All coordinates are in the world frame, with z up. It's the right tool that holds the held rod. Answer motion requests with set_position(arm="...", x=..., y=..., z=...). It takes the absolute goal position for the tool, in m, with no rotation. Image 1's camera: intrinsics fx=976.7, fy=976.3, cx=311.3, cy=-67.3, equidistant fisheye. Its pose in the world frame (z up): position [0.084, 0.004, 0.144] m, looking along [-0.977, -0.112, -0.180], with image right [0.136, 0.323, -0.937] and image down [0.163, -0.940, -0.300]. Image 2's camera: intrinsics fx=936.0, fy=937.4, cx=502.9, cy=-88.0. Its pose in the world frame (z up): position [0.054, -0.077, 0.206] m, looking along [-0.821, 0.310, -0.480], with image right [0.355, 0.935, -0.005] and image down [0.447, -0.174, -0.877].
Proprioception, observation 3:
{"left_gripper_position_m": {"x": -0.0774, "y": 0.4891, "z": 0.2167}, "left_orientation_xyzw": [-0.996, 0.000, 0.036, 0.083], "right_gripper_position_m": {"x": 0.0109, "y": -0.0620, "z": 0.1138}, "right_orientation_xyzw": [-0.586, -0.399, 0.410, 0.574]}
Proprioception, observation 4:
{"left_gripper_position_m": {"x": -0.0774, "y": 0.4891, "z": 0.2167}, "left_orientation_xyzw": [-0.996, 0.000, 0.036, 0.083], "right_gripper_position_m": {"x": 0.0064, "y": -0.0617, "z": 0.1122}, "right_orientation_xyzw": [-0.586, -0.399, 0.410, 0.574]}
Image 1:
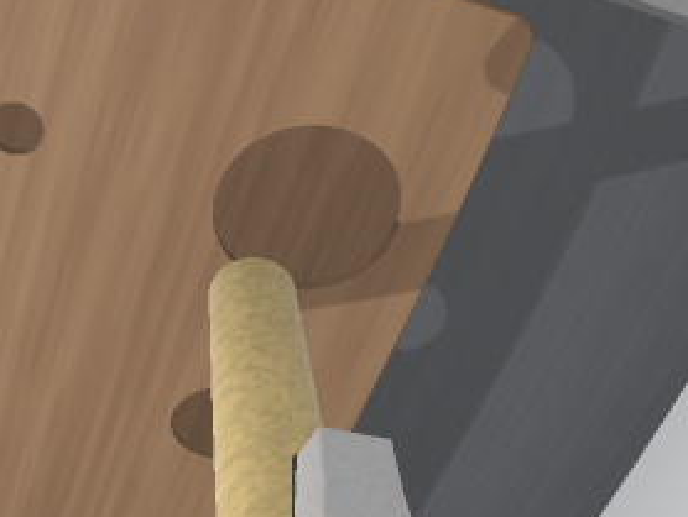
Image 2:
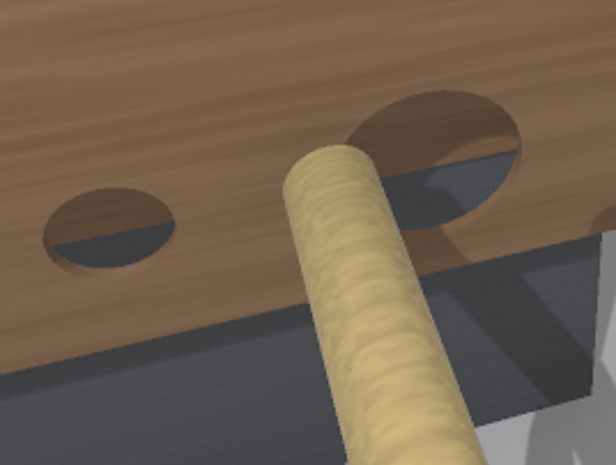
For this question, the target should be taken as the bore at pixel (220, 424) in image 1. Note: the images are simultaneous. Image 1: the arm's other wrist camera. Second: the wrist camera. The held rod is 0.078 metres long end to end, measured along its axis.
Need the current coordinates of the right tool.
{"x": 0.0064, "y": -0.0617, "z": 0.1122}
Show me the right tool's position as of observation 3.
{"x": 0.0109, "y": -0.0620, "z": 0.1138}
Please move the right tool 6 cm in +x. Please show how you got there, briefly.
Now at {"x": 0.0064, "y": -0.0617, "z": 0.1122}
Move by {"x": 0.0600, "y": 0.0000, "z": 0.0000}
x: 0.0064 + 0.0600 = 0.0664
y: -0.0617 + 0.0000 = -0.0617
z: 0.1122 + 0.0000 = 0.1122
Answer: set_position(arm="right", x=0.0664, y=-0.0617, z=0.1122)
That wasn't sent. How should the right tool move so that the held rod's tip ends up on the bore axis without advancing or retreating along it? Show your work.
Now at {"x": 0.0064, "y": -0.0617, "z": 0.1122}
Move by {"x": -0.0024, "y": -0.0297, "z": -0.0042}
x: 0.0064 - 0.0024 = 0.0040
y: -0.0617 - 0.0297 = -0.0914
z: 0.1122 - 0.0042 = 0.1080
Answer: set_position(arm="right", x=0.0040, y=-0.0914, z=0.1080)
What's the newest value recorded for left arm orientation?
[-0.996, 0.000, 0.036, 0.083]
